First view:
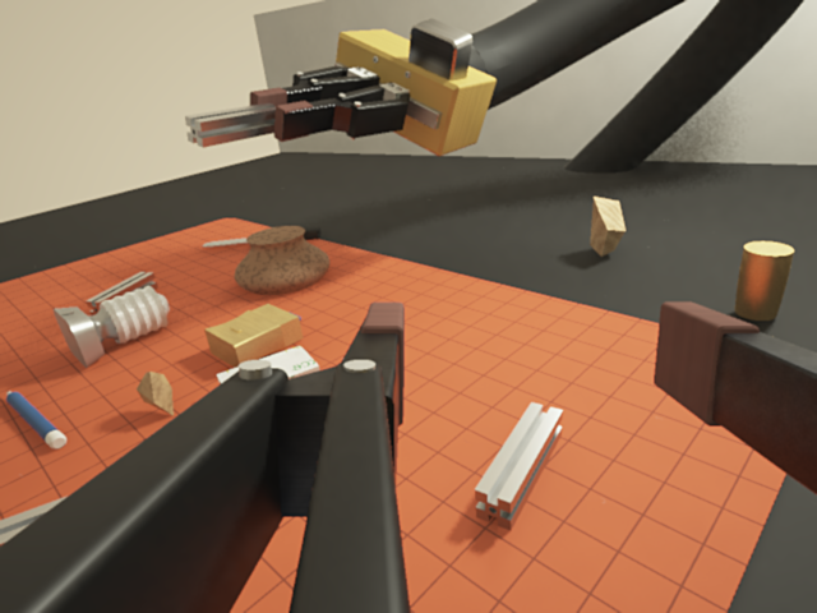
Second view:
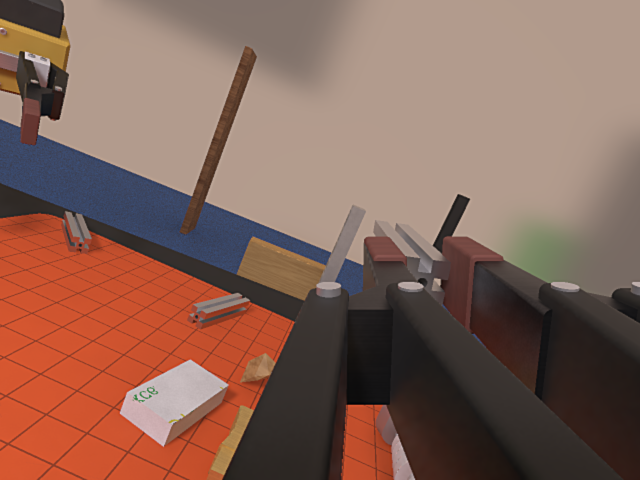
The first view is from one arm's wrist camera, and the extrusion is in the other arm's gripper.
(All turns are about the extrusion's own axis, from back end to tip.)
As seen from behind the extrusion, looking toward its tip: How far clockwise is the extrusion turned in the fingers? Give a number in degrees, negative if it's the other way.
8

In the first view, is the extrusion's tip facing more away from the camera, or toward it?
Toward

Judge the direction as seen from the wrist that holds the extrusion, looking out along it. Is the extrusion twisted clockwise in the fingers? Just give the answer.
Yes

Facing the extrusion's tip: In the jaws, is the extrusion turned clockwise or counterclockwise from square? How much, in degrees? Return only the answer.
8° counterclockwise
